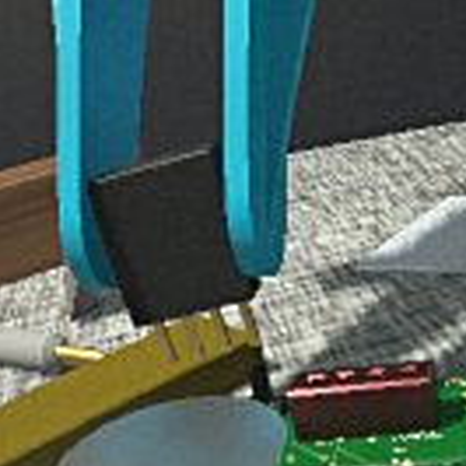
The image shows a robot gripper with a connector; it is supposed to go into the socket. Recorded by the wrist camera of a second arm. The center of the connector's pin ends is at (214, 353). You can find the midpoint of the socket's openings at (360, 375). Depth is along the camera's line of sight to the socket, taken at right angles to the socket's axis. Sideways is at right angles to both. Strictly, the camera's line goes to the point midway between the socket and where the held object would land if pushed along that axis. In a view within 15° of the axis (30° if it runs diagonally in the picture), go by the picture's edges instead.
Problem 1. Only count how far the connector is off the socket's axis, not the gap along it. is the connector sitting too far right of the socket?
no
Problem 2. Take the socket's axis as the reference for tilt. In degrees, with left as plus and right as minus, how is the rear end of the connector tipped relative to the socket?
+7°
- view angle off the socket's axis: 66°
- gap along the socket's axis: 5.4 mm
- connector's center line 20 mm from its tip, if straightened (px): (188, 232)
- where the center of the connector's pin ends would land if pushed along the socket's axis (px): (221, 383)
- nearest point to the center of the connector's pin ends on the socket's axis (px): (354, 343)
